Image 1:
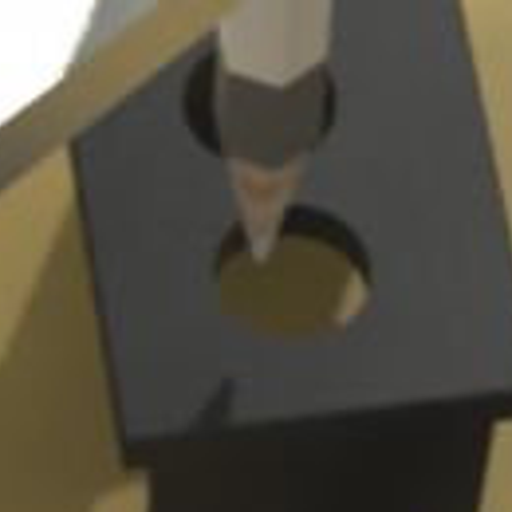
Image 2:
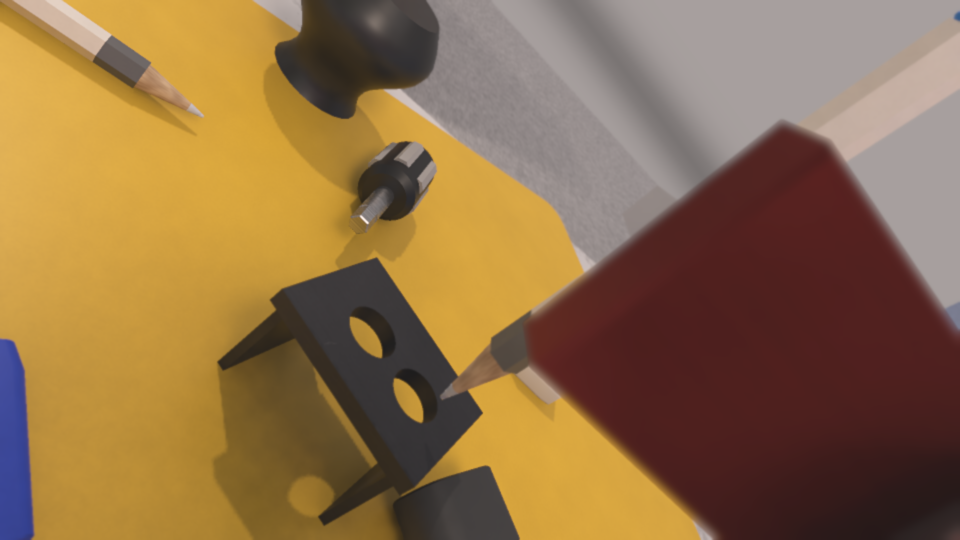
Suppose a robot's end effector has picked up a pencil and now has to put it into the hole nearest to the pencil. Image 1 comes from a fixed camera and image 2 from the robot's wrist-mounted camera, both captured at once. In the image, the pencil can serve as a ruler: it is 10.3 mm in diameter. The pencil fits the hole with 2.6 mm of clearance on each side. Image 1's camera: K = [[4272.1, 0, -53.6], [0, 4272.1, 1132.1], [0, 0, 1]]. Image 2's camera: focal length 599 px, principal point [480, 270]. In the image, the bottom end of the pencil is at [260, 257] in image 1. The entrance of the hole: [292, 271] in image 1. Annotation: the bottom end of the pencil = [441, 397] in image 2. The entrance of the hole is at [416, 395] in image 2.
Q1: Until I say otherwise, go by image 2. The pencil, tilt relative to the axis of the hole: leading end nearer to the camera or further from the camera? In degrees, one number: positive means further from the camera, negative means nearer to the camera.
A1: 0.5

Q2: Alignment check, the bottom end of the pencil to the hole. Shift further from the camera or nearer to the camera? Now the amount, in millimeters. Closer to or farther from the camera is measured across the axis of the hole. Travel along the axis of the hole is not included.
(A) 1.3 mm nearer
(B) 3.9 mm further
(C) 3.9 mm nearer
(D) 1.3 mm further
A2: B

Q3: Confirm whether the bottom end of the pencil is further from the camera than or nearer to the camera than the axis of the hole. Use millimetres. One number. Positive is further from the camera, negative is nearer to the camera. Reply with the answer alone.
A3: -3.9

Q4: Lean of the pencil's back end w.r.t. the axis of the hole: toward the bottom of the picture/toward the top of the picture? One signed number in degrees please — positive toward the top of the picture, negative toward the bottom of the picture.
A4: 1.1

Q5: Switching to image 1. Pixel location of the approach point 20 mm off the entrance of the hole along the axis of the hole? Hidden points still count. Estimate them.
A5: [302, 154]

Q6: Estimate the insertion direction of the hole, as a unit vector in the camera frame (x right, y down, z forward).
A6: [0.03, 0.36, 0.93]

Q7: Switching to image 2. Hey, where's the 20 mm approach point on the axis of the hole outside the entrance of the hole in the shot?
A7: [471, 359]

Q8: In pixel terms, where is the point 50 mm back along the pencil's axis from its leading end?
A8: [602, 289]

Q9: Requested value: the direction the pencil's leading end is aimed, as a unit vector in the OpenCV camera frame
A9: [-0.71, 0.55, 0.44]

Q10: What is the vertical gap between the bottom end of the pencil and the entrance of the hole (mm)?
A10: 9.3 mm

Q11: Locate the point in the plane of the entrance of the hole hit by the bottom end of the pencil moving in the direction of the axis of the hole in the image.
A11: [416, 413]

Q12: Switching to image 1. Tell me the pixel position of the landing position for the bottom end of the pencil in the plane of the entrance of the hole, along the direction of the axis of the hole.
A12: [256, 309]
